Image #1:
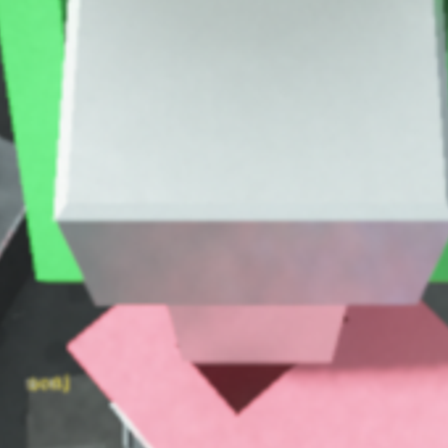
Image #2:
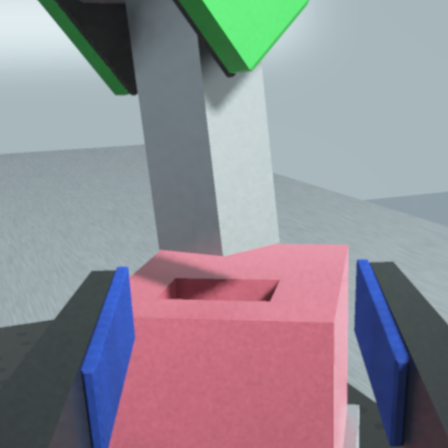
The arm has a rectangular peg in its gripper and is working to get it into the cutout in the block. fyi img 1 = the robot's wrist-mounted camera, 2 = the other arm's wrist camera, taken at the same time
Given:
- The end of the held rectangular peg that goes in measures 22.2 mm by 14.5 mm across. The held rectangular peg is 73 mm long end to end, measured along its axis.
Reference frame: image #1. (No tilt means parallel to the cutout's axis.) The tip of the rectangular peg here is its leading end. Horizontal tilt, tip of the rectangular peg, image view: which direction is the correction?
Right

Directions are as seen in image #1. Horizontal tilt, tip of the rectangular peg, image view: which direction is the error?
Left

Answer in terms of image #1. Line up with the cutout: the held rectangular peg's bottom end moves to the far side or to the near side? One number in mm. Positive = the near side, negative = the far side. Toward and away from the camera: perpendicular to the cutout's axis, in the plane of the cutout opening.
0

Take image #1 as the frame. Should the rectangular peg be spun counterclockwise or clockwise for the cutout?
Counterclockwise

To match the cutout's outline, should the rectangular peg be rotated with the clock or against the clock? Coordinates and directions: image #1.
against
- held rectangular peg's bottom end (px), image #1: (256, 315)
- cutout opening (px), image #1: (261, 332)
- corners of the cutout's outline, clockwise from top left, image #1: (174, 344), (283, 251), (348, 319), (237, 416)
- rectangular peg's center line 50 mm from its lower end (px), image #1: (256, 165)
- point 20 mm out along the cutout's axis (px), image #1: (246, 292)
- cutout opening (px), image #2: (220, 289)
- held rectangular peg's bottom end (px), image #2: (217, 246)
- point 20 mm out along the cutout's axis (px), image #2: (216, 194)
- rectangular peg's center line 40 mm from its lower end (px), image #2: (193, 44)
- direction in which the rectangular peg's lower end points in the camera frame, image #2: [0.11, 0.97, 0.22]
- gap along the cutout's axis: 9 mm
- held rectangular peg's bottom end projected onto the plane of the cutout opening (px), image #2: (219, 288)
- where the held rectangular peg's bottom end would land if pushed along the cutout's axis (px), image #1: (262, 332)
